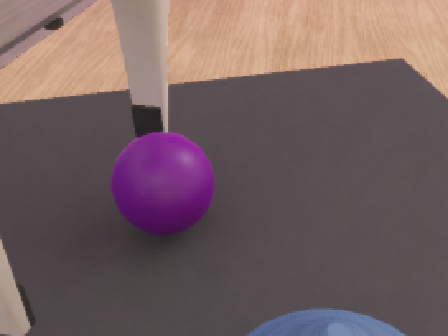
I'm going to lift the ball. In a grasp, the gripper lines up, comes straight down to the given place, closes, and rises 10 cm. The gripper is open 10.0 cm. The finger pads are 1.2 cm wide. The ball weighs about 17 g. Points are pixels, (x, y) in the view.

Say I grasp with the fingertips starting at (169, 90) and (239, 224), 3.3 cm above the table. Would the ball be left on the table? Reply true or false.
true
